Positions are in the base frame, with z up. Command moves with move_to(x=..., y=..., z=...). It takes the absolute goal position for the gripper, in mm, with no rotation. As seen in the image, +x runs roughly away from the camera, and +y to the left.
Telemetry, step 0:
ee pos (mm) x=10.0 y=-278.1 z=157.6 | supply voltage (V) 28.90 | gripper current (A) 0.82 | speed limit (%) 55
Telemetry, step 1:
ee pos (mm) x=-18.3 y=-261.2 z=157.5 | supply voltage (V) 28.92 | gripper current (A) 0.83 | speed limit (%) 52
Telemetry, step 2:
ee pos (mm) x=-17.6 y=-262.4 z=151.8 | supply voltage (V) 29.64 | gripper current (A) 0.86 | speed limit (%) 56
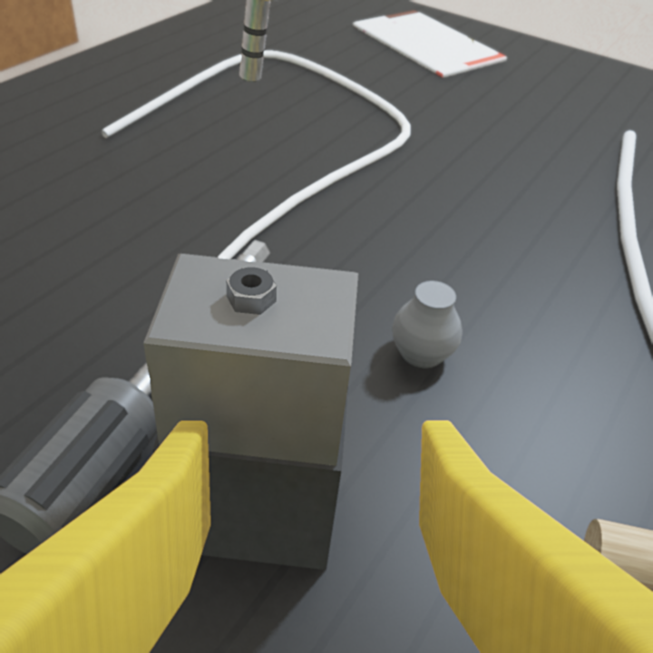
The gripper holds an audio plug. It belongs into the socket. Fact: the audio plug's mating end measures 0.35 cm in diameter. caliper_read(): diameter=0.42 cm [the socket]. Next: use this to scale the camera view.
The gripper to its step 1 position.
move_to(x=-18.3, y=-261.2, z=157.5)
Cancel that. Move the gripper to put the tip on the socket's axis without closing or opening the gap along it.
move_to(x=-18.8, y=-262.8, z=151.8)
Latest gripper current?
0.86 A
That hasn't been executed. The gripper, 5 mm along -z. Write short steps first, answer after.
Now at x=-17.6 y=-262.4 z=151.8
Move by x=0.0 y=0.0 z=-5.0
x: -17.6 + 0.0 = -17.6
y: -262.4 + 0.0 = -262.4
z: 151.8 - 5.0 = 146.8
Answer: move_to(x=-17.6, y=-262.4, z=146.8)
